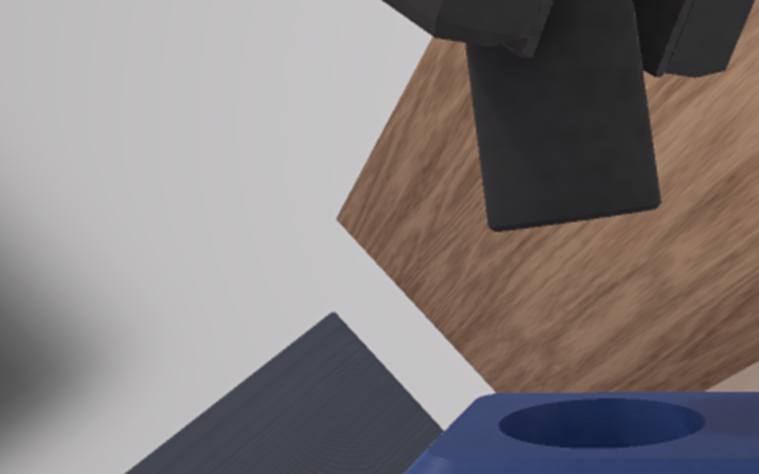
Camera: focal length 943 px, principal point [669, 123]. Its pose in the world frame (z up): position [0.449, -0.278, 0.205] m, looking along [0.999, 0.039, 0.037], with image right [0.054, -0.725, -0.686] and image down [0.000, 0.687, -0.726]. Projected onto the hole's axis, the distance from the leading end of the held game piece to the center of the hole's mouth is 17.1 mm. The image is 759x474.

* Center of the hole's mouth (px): [602, 420]
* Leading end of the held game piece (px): [576, 220]
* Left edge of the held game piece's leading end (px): [495, 231]
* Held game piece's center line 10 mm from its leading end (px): [561, 110]
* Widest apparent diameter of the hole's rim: 207 px
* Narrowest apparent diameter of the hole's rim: 50 px
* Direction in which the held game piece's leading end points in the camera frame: [0.14, 0.99, -0.07]
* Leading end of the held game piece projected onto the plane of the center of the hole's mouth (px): [575, 415]
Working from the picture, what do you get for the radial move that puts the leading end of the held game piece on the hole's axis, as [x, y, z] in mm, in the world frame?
[-1.7, -2.0, -1.7]
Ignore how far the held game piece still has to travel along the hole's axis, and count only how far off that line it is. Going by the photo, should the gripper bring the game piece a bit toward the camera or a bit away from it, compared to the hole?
A bit toward the camera, 2.1 mm.
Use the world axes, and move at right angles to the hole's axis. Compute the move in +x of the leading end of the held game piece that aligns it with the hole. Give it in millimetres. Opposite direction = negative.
-1.7
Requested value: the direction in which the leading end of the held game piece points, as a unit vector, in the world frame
[-0.06, 0.58, -0.82]
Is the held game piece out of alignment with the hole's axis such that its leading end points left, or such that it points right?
Right
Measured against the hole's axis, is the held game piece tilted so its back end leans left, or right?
Left
